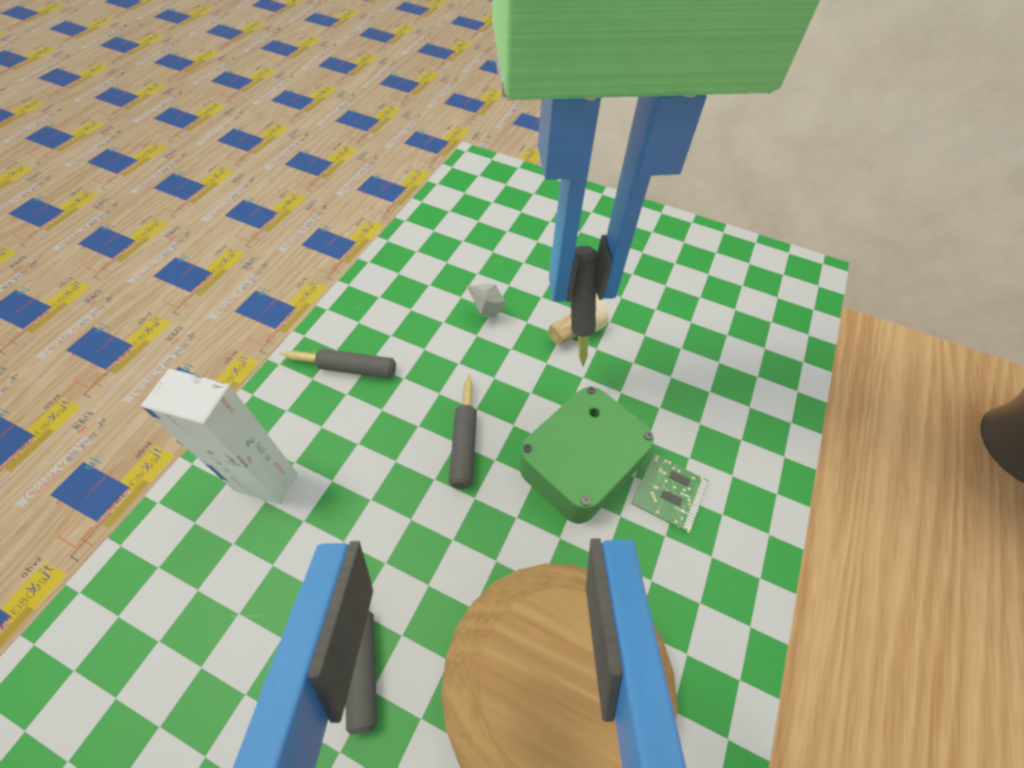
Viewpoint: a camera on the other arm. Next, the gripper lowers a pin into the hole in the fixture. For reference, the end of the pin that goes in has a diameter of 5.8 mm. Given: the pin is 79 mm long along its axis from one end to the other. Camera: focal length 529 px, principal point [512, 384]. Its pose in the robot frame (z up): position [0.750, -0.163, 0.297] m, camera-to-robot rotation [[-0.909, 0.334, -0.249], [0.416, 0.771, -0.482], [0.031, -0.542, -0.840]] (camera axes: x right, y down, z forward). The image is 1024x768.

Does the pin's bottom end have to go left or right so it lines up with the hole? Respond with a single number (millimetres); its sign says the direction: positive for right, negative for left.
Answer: +14

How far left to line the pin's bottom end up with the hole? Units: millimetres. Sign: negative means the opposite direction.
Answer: -14

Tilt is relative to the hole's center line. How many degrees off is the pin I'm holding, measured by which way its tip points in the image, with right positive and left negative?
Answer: 11°

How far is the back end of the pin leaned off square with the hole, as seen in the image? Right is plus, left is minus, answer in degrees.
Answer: -11°

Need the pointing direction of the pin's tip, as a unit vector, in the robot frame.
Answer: [0.00, 0.27, -0.96]

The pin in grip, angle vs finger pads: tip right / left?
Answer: right

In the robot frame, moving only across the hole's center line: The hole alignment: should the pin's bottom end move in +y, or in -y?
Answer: +y

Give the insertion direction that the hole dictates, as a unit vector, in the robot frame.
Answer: [0.00, 0.00, -1.00]

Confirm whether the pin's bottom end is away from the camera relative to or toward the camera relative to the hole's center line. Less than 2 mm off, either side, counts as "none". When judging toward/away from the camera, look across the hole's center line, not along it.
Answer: away

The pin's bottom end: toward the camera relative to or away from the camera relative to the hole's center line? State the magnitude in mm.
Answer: 25 mm away

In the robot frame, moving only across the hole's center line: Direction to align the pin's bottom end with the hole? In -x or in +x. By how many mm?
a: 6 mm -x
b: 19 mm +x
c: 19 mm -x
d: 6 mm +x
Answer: d

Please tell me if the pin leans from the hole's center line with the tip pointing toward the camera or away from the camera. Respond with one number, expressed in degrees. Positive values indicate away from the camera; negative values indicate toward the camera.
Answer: -12

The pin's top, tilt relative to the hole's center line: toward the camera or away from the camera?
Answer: away

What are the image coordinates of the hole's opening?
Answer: [594, 412]

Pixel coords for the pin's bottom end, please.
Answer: [583, 366]

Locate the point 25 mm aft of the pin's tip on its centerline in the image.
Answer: [583, 334]

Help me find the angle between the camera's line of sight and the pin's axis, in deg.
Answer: 49

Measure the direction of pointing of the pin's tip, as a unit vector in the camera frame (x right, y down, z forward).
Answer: [0.09, 0.73, 0.68]

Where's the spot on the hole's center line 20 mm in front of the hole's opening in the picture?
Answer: [600, 394]

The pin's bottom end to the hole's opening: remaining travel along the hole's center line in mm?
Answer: 7 mm

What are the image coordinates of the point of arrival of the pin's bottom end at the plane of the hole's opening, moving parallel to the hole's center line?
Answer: [581, 372]

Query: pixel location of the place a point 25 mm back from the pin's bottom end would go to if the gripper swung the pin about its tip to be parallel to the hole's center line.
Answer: [589, 341]
